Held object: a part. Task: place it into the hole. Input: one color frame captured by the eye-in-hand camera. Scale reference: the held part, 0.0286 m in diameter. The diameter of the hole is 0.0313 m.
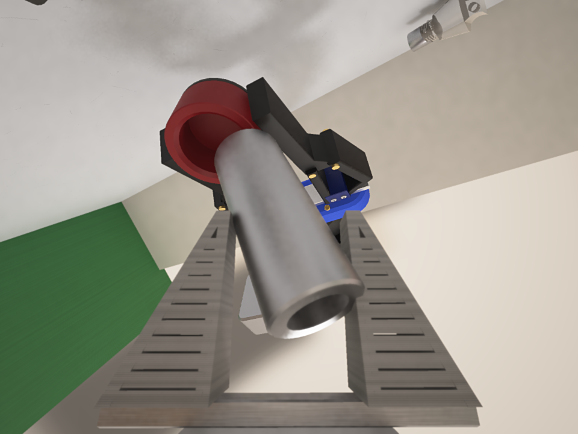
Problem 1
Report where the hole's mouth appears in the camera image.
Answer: [214, 148]

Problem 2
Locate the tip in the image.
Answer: [248, 159]

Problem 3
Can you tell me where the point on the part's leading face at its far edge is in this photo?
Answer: [242, 185]

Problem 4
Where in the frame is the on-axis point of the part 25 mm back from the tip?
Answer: [265, 197]

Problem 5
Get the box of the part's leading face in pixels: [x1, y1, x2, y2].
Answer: [214, 128, 279, 185]

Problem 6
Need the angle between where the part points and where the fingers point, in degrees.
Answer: 29

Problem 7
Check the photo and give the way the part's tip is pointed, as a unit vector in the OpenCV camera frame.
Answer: [-0.35, -0.69, 0.63]

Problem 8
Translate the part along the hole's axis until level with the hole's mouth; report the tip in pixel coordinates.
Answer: [249, 150]

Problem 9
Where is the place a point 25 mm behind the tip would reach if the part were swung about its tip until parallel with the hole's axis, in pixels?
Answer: [241, 200]

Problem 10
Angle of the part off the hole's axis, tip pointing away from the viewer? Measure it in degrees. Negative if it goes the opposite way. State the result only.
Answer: 8

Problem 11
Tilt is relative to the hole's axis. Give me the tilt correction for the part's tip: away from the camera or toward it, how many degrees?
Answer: Toward the camera, 8°

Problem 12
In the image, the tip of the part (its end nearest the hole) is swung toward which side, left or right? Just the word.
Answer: left

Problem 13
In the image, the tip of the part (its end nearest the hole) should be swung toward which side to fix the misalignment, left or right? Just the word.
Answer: right

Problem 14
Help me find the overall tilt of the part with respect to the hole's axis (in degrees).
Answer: 20
